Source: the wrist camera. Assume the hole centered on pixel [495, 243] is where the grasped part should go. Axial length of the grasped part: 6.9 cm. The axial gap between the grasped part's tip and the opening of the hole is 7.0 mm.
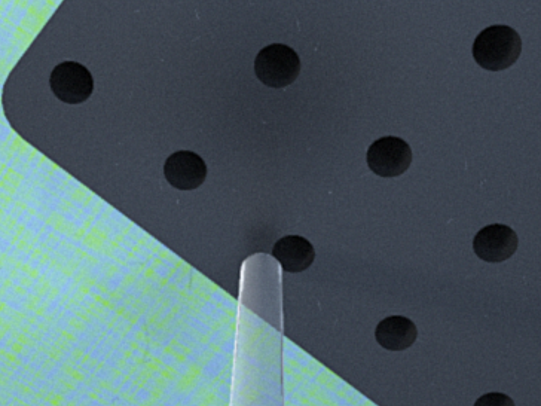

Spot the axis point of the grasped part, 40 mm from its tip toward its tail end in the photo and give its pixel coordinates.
[257, 386]
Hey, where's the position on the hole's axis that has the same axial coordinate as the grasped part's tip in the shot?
[504, 258]
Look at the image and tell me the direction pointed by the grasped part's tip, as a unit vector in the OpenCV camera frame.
[0.08, -0.29, 0.96]
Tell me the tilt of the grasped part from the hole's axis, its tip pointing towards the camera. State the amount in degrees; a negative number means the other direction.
0
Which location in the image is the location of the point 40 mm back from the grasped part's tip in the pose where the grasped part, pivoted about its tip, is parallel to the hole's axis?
[257, 386]
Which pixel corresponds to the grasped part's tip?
[261, 269]
